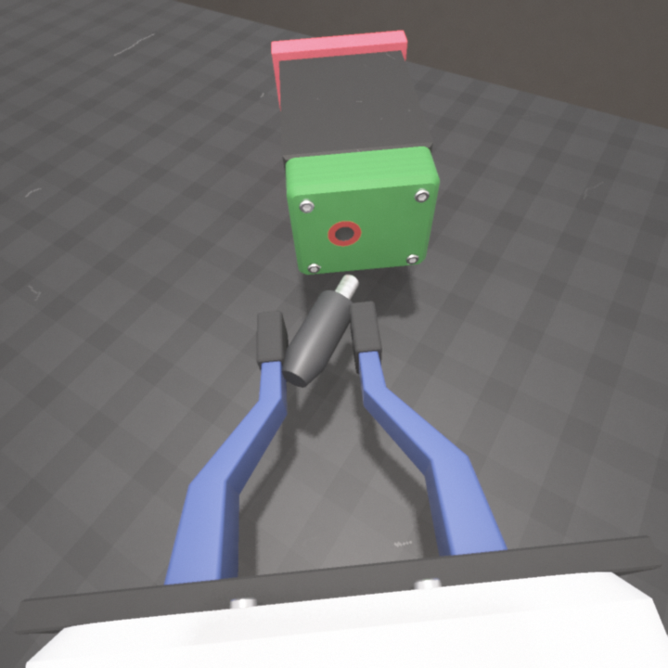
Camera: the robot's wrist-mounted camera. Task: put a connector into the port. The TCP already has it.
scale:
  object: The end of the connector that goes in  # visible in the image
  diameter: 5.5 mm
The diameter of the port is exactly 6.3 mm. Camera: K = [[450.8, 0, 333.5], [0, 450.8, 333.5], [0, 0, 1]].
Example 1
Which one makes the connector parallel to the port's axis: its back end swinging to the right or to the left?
Right
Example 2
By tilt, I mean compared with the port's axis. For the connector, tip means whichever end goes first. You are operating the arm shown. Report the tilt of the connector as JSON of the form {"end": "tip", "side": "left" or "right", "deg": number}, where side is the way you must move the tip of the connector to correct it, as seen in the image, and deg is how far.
{"end": "tip", "side": "left", "deg": 30}
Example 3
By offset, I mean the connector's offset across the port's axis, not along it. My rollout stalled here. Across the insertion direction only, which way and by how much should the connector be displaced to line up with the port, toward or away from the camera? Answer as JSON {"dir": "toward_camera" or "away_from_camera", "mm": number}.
{"dir": "toward_camera", "mm": 9}
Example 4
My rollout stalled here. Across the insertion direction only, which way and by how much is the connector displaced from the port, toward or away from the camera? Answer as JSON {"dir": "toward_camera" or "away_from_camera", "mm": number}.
{"dir": "away_from_camera", "mm": 9}
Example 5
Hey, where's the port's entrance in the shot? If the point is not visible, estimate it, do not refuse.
(344, 233)
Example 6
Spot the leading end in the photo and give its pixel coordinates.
(351, 279)
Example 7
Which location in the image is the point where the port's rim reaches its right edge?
(354, 232)
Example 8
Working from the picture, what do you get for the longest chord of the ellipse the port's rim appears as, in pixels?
20 px
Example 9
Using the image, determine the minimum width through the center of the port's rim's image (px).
14 px
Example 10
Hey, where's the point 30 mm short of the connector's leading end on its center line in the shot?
(309, 352)
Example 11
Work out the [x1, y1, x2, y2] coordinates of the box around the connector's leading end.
[346, 275, 357, 283]
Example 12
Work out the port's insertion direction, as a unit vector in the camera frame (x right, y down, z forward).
[-0.09, -0.83, 0.55]
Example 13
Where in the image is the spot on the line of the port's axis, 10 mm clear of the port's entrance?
(347, 257)
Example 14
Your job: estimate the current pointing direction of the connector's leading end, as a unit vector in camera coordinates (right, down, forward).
[0.43, -0.76, 0.49]
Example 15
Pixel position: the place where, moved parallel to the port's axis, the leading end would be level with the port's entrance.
(348, 254)
